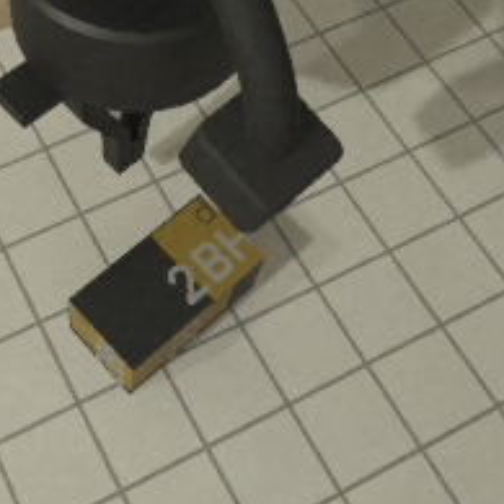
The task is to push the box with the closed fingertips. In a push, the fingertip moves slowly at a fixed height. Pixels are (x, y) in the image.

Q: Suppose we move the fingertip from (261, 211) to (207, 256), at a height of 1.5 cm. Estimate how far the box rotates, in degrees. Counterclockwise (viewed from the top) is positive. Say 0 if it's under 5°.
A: 0
